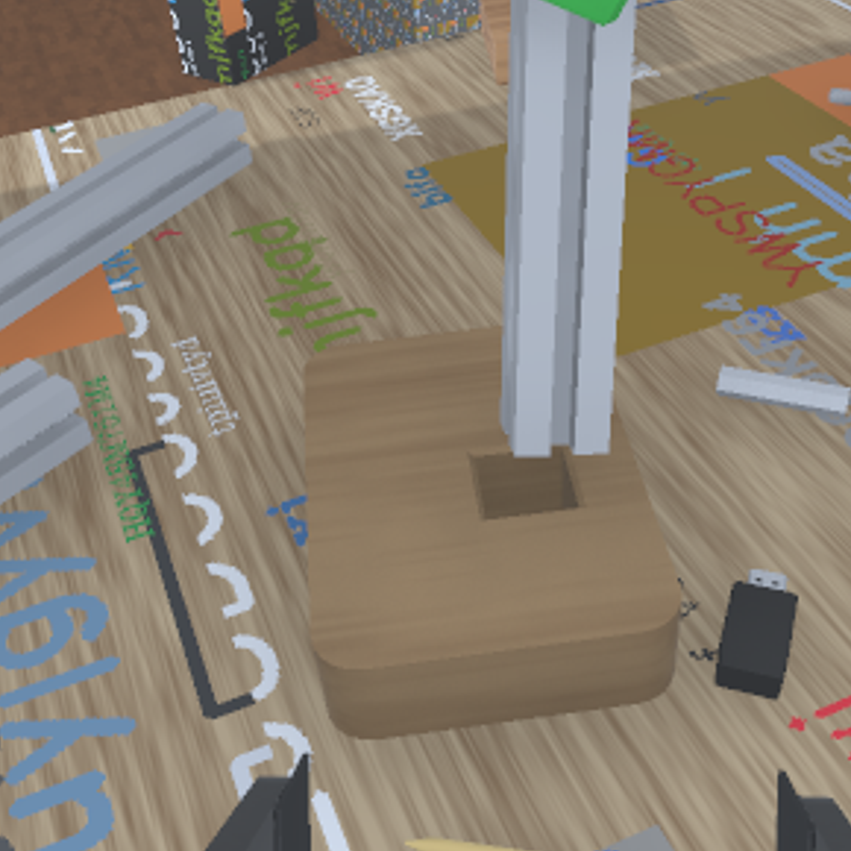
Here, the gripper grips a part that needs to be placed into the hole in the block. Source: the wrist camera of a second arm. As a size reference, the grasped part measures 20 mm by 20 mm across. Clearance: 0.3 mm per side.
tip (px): [552, 437]
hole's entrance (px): [524, 477]
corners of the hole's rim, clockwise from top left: [473, 452], [561, 441], [579, 503], [485, 515]
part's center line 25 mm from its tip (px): [557, 326]
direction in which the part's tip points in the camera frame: [-0.01, 0.93, 0.36]
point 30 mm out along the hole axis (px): [521, 372]
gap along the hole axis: 11.9 mm
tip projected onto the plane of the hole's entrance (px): [553, 476]
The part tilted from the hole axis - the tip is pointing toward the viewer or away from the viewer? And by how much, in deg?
toward, 20°
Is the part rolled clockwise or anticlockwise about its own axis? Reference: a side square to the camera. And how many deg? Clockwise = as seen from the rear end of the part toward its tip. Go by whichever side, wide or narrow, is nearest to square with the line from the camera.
anticlockwise, 12°
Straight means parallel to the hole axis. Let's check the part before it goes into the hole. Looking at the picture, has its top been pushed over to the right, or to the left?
Right
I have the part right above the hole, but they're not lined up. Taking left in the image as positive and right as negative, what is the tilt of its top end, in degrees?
-3°
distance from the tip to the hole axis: 6.3 mm
